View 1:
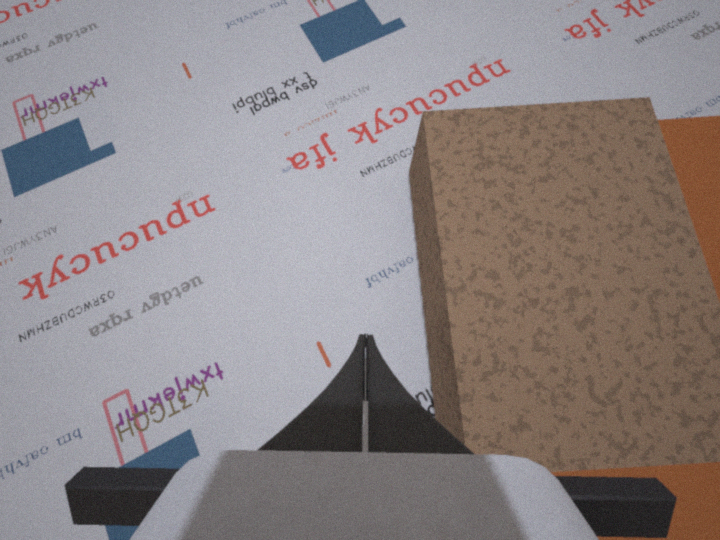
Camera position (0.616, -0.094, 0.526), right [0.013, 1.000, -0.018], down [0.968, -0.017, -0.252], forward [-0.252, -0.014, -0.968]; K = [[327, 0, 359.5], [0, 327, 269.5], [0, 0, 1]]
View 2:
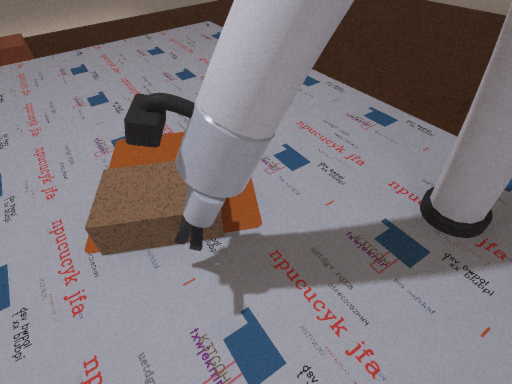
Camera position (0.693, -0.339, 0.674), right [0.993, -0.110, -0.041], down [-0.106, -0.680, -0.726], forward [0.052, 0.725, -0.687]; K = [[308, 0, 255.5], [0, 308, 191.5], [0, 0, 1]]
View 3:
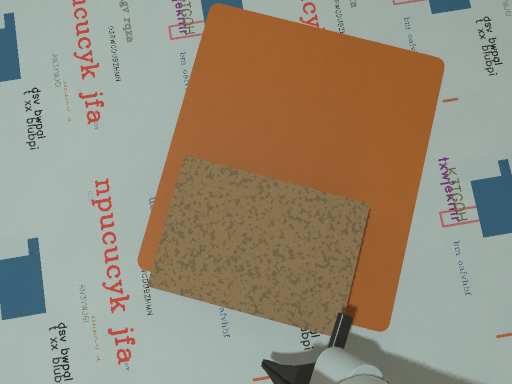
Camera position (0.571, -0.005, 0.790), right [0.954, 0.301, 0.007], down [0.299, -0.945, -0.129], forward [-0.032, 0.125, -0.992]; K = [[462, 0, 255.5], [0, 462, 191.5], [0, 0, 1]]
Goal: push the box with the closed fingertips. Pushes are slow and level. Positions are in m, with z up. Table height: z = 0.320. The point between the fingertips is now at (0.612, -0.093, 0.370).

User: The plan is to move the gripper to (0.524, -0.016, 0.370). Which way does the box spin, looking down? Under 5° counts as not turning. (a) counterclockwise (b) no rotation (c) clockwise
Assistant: c
